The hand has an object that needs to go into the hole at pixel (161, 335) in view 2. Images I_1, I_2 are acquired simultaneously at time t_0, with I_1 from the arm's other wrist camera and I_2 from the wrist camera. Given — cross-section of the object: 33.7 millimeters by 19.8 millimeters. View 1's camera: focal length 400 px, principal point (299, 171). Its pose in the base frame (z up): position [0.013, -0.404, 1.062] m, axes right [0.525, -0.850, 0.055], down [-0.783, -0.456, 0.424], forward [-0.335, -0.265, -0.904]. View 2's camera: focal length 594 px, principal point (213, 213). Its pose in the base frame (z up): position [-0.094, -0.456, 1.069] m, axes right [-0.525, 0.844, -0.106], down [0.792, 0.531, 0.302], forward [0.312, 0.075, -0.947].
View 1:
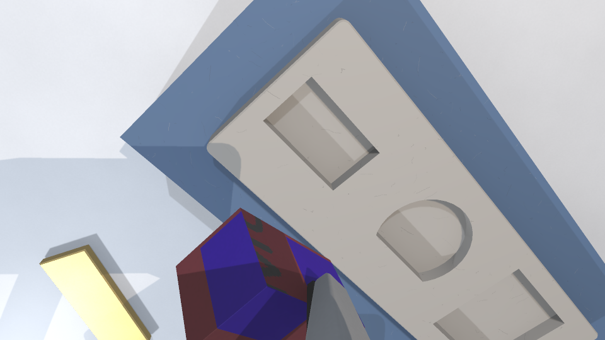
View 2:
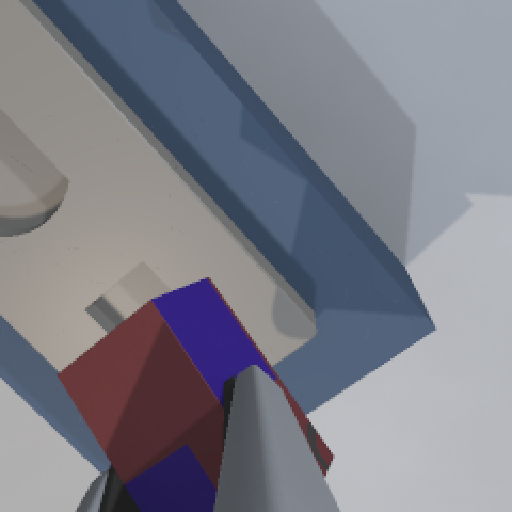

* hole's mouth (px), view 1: (322, 137)
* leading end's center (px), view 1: (260, 262)
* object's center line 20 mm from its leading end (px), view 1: (286, 338)
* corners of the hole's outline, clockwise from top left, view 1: (263, 120), (311, 76), (379, 153), (332, 190)
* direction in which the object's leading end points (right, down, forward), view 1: [-0.34, -0.60, 0.73]
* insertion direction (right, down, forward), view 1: [-0.05, -0.42, 0.90]
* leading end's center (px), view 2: (224, 394)
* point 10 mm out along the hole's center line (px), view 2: (153, 357)
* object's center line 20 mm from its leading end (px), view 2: (169, 444)
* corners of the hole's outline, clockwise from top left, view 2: (84, 309), (142, 260), (238, 361), (178, 404)
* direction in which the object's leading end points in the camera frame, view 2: [0.38, -0.05, 0.92]
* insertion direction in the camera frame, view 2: [0.11, -0.30, 0.95]
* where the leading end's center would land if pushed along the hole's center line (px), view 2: (240, 283)
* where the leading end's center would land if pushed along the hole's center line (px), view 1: (264, 180)
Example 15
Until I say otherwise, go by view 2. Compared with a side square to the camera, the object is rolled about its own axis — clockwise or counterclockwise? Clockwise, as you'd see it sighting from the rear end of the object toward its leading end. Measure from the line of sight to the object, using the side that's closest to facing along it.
clockwise
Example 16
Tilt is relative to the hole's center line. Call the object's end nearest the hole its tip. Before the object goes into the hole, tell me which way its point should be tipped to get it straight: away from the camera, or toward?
Toward
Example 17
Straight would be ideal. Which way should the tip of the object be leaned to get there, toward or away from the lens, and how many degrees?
Toward the lens, 9°
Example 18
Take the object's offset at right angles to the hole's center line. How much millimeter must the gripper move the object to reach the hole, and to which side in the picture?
15 mm to the left
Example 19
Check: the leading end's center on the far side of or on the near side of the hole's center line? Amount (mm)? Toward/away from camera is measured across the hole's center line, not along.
near side, 19 mm
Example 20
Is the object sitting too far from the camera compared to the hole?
No
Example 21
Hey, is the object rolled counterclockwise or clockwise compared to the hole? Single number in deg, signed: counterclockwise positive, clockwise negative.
0
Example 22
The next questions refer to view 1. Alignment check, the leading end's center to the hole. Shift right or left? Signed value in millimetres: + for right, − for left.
21
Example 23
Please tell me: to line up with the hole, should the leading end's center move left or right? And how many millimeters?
right, 21 mm
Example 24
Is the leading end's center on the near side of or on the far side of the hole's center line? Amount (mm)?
far side, 13 mm
